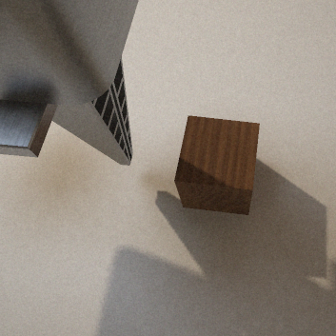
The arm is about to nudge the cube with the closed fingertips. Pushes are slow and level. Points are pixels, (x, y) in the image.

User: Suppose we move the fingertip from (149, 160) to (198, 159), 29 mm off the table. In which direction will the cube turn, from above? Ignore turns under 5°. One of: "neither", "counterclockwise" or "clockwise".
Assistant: neither
